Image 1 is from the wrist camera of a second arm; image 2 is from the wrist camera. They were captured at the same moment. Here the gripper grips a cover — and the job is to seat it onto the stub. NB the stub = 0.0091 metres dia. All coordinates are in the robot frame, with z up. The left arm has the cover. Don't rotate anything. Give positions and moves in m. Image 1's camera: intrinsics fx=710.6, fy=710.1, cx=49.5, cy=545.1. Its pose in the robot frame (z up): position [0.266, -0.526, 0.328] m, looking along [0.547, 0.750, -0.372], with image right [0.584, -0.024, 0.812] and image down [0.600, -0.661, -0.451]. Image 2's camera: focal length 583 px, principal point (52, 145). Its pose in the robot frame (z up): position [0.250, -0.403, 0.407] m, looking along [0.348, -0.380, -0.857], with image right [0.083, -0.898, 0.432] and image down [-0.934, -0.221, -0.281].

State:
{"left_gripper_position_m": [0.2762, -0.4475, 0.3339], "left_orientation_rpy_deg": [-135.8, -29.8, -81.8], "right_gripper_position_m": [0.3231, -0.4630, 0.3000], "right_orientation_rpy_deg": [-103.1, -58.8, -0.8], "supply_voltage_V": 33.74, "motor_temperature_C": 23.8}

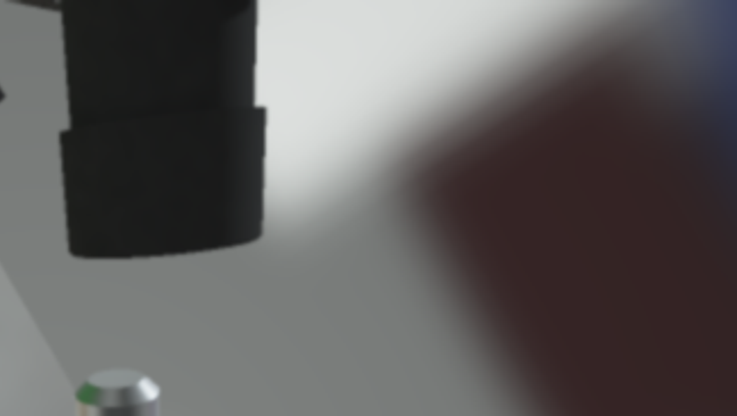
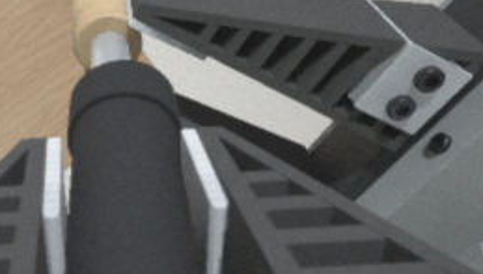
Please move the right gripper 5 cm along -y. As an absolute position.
[0.3231, -0.5130, 0.3000]
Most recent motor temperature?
23.8 C
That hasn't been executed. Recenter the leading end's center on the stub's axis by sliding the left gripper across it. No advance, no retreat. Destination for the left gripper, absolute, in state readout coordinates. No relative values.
[0.2730, -0.4501, 0.3295]
